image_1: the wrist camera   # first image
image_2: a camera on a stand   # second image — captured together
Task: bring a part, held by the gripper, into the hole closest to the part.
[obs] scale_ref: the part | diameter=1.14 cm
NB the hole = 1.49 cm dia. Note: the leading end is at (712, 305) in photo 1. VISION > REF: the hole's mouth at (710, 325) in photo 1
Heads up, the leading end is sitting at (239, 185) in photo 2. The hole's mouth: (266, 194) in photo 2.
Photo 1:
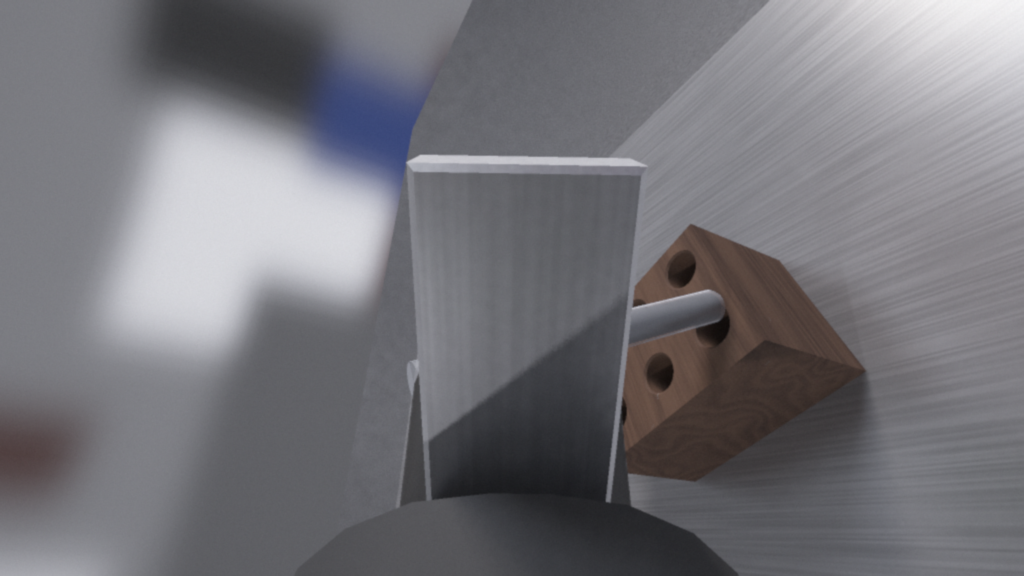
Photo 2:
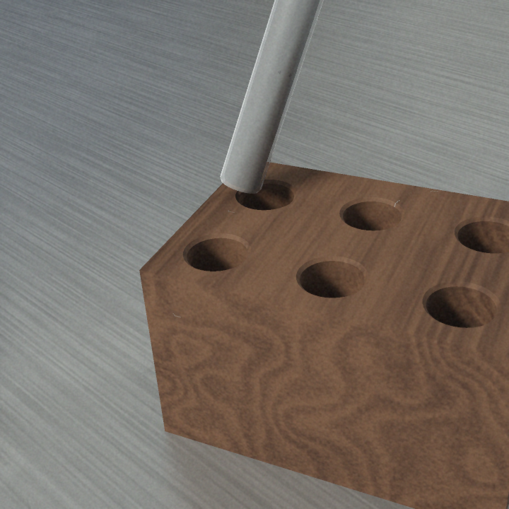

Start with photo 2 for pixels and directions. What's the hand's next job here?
Tilt the part's back end 21 degrees left and 13 degrees towards the camera, pivoting on its leading end. Shift the part 6.9 mm right. Then push it straight in.
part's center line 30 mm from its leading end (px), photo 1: (649, 322)
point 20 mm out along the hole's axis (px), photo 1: (668, 312)
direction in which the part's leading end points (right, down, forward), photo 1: [0.87, -0.16, 0.47]
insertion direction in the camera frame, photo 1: [0.88, 0.25, 0.40]
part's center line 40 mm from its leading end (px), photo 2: (287, 37)
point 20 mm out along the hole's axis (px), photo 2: (262, 125)
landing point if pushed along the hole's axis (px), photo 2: (240, 196)
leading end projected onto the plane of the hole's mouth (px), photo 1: (719, 307)
